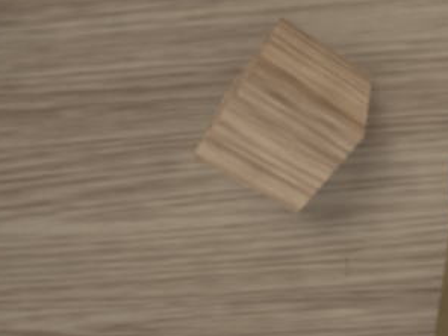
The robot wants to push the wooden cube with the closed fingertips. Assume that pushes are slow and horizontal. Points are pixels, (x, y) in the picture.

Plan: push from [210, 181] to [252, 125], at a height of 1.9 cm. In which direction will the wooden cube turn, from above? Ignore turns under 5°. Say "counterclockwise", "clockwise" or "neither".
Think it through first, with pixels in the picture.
In the picture, it goes mostly up.
The center of mass is at [288, 112].
The push's line passes left of the center of mass.
Pushing up, left of the center of mass, turns it clockwise.
Answer: clockwise
